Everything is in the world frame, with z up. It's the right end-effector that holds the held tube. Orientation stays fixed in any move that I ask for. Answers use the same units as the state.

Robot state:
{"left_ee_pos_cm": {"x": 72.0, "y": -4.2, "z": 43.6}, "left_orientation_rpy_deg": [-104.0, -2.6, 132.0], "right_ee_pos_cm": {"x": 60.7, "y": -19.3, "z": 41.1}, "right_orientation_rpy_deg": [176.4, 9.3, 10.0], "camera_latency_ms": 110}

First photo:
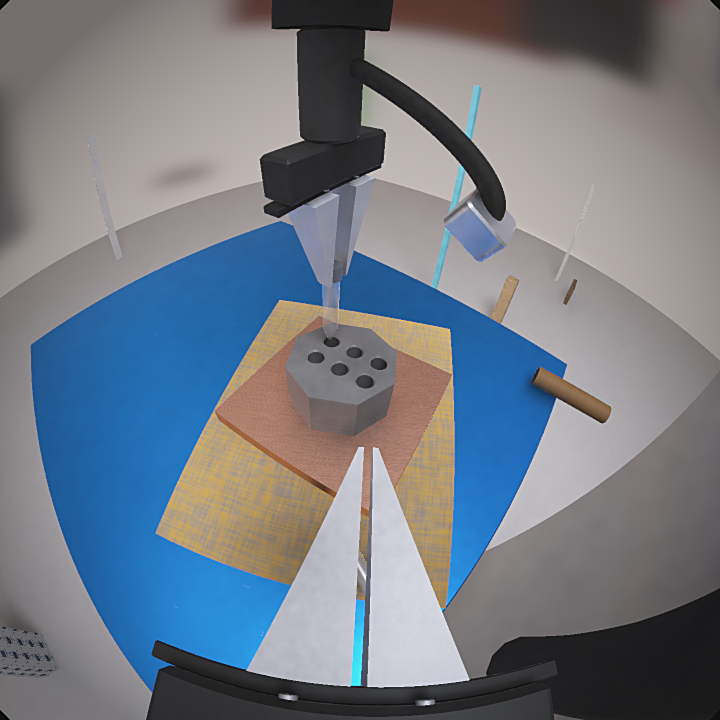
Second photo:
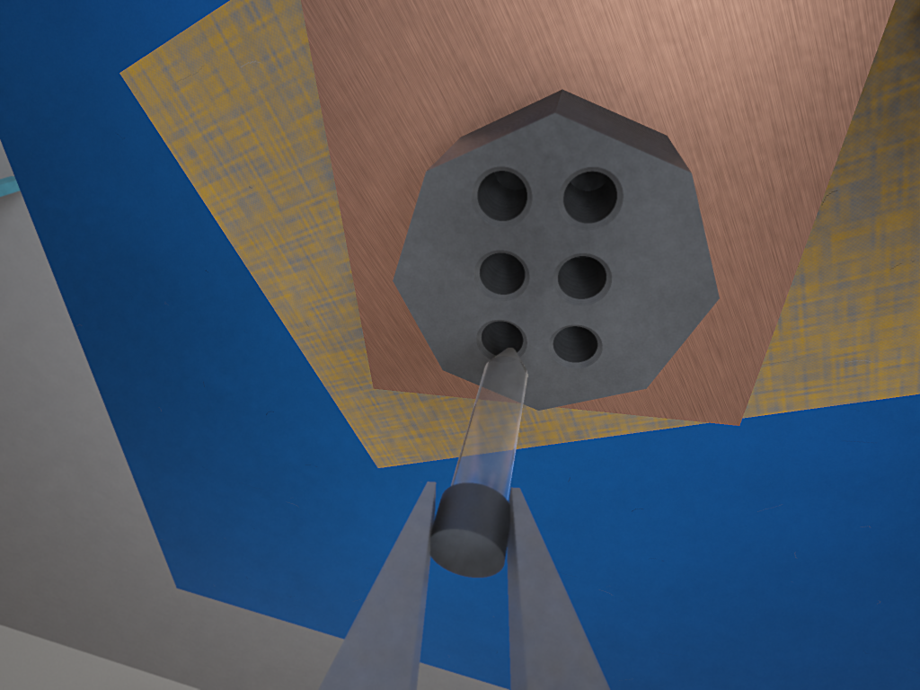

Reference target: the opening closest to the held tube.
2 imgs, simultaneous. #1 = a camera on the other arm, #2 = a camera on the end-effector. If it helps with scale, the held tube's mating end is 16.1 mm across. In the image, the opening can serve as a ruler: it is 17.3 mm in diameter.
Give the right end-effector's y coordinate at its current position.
-19.3
